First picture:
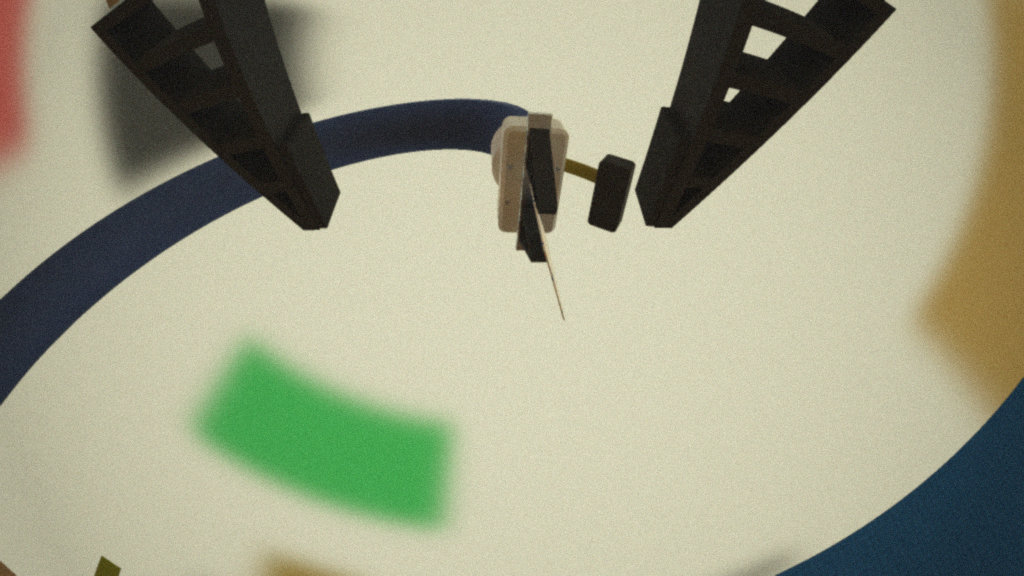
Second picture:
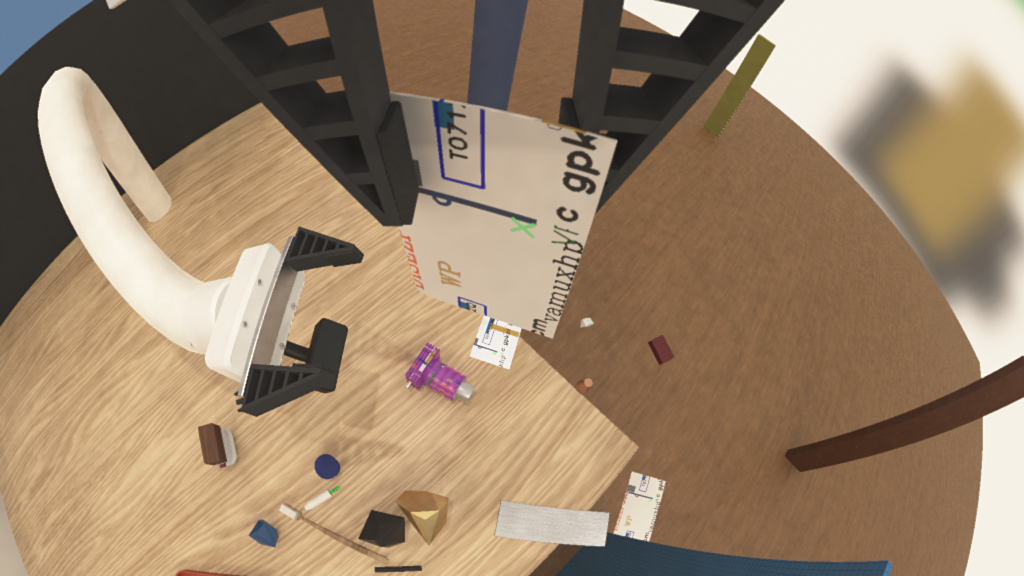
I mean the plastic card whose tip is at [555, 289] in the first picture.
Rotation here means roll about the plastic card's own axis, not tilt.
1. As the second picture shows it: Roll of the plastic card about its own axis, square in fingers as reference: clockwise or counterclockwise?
Clockwise
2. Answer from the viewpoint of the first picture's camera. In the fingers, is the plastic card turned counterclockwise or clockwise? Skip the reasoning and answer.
Counterclockwise
